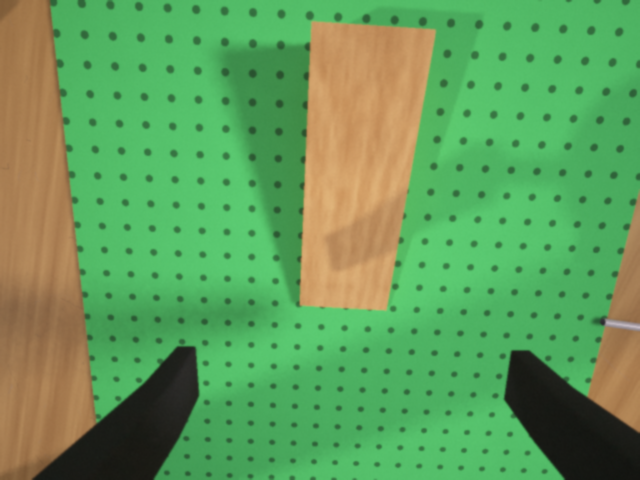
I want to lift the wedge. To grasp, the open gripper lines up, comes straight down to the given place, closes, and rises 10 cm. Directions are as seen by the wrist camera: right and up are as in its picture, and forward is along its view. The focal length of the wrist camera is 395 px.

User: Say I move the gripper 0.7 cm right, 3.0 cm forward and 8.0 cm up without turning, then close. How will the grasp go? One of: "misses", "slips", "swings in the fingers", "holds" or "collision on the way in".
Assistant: holds
